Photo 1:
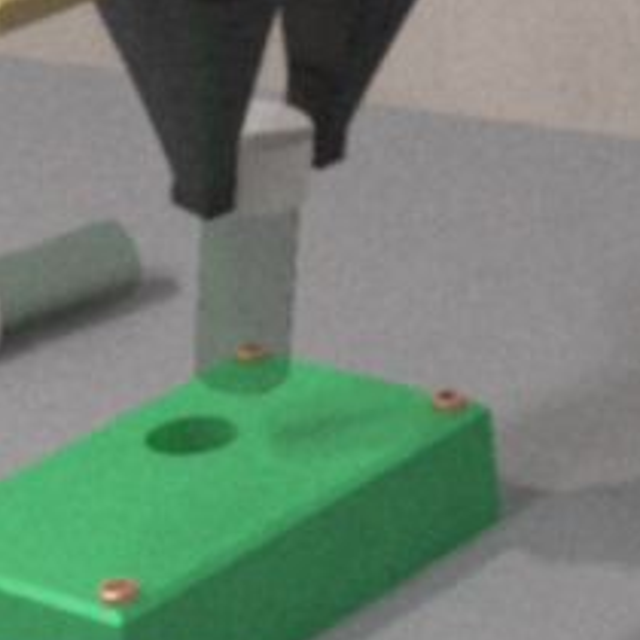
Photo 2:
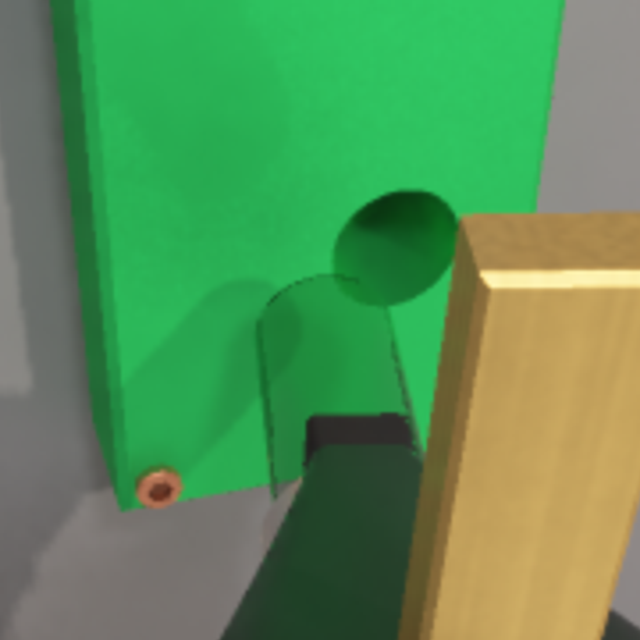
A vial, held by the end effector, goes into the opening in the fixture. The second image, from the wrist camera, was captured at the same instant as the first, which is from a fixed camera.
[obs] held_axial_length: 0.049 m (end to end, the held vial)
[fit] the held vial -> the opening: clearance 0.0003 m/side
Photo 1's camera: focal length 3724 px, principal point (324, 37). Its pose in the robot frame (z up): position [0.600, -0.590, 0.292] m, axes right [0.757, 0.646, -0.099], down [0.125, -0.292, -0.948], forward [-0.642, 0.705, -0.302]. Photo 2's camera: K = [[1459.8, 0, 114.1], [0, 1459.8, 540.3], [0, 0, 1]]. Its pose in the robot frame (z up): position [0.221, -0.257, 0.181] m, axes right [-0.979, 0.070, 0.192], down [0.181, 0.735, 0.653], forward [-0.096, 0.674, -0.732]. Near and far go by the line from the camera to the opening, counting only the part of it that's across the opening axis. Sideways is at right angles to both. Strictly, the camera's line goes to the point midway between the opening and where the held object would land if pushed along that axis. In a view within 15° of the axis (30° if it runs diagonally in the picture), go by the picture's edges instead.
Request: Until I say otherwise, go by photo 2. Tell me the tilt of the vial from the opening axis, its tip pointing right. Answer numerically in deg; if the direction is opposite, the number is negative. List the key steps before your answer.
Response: Tip at (322, 329)
10 mm back along its center line: (331, 378)
If it were straight, that would be at (348, 376)
The difference has a component of 15.5 px left
At about 8.72 px/mm, that's 15.5 / 8.72 = 1.8 mm
Its tail end leans asin(1.8 / 10) = 10° that way, so its tip points right
So: +10
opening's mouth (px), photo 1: (191, 435)
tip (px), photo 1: (241, 373)
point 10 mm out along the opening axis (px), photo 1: (185, 384)
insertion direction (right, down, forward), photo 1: [0.10, 0.95, 0.30]
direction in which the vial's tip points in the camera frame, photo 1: [-0.05, 0.90, 0.42]
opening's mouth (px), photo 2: (395, 249)
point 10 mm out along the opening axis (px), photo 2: (422, 290)
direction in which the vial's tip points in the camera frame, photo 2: [0.01, -0.68, 0.74]
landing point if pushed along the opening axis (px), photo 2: (288, 266)
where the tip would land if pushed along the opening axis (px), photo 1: (250, 451)
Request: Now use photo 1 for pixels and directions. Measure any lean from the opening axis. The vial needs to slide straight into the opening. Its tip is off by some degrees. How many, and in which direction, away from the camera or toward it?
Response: 8 degrees, away from the camera.
